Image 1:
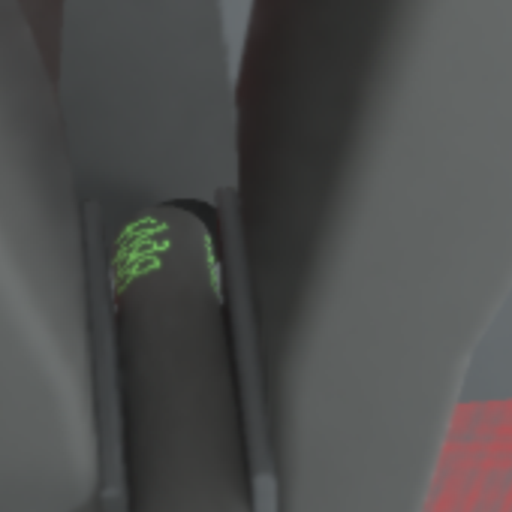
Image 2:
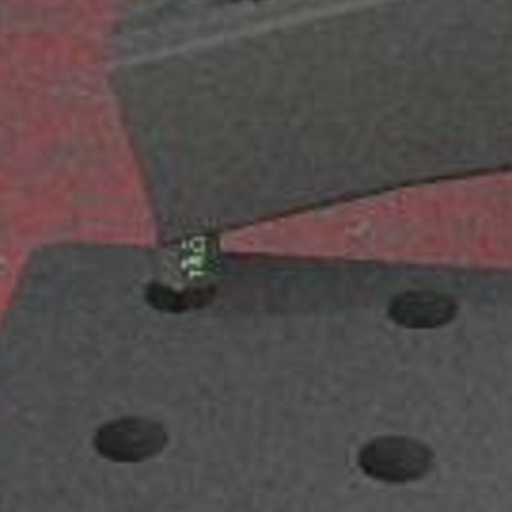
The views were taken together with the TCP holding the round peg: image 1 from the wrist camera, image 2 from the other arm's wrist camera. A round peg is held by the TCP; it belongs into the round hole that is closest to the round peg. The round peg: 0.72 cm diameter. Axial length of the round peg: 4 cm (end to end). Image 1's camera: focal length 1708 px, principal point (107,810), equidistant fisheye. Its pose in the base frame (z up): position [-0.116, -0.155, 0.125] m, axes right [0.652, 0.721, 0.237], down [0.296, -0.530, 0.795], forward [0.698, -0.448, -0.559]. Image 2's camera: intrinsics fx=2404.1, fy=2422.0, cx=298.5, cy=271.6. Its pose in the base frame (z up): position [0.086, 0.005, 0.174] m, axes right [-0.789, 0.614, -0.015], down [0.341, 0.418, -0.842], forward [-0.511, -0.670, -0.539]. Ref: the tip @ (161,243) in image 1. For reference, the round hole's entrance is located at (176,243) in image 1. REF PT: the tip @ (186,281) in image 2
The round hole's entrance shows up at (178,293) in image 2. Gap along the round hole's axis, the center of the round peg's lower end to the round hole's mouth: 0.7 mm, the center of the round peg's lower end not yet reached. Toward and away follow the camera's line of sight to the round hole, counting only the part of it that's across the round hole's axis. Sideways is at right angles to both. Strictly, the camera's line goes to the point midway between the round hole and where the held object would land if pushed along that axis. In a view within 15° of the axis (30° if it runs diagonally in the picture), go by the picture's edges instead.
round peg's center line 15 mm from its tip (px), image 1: (174,364)
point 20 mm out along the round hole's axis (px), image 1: (257,418)
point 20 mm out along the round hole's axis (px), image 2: (171,136)
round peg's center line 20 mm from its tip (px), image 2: (194,110)
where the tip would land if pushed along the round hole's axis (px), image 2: (186,286)
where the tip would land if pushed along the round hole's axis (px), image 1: (158,237)
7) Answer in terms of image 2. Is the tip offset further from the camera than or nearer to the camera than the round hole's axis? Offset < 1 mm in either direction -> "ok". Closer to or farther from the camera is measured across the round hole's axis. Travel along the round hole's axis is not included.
further
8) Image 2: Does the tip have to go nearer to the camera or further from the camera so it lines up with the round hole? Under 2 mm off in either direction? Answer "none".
none
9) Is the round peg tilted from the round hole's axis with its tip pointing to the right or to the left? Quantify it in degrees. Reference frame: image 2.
left, 5°
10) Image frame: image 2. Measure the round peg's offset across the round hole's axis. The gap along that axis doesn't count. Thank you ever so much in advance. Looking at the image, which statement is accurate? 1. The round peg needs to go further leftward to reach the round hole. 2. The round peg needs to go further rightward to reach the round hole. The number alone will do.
1
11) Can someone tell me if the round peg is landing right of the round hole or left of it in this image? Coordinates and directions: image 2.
It's landing right of it.
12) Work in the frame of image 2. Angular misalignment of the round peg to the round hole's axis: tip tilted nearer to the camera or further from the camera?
nearer
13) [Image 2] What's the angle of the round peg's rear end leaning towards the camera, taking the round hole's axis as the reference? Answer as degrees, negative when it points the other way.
-11
